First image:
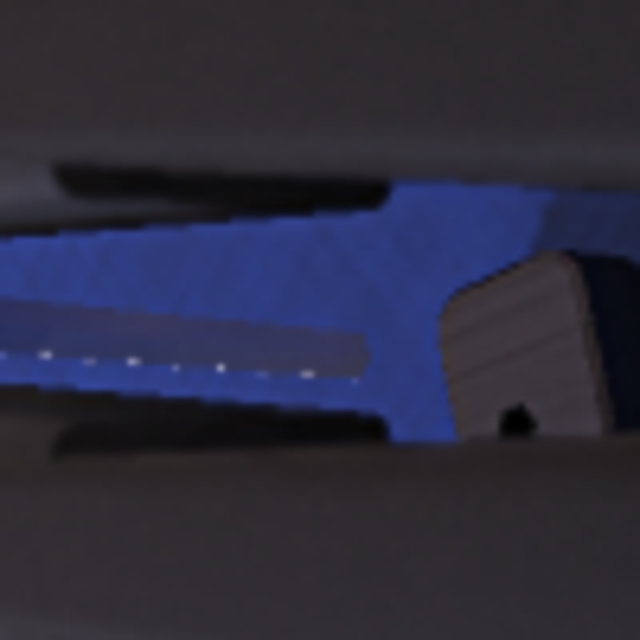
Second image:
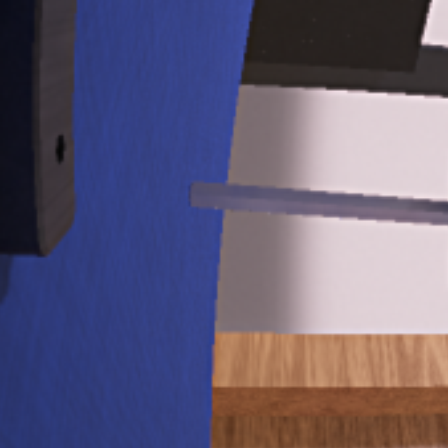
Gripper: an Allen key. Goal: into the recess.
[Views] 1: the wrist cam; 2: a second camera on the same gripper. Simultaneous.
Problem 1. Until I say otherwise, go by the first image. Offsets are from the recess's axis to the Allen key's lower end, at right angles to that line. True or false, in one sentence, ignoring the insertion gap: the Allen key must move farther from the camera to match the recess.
True, it must move farther from the camera.
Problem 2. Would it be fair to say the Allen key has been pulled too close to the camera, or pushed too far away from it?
pulled
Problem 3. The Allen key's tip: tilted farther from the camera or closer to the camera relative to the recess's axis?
farther
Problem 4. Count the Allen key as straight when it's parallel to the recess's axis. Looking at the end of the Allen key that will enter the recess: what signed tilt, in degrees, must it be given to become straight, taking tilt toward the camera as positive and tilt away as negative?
5°
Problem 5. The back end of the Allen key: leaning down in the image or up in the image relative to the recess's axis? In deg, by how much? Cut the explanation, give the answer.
up, 2 deg
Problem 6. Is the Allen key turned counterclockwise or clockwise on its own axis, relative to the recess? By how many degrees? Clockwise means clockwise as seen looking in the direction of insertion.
Unclear from this view: somewhere between 47 deg clockwise and 4 deg clockwise. I'd look again from closer, or from another side.
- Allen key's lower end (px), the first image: (354, 356)
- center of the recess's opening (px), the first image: (517, 430)
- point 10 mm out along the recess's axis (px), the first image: (443, 430)
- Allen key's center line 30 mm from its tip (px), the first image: (77, 332)
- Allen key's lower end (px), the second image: (191, 194)
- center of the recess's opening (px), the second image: (60, 148)
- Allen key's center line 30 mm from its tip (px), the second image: (382, 208)
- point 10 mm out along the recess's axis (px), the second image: (119, 150)
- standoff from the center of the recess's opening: 22.2 mm
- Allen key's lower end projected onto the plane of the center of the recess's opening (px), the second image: (56, 189)
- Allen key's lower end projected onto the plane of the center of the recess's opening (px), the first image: (527, 361)
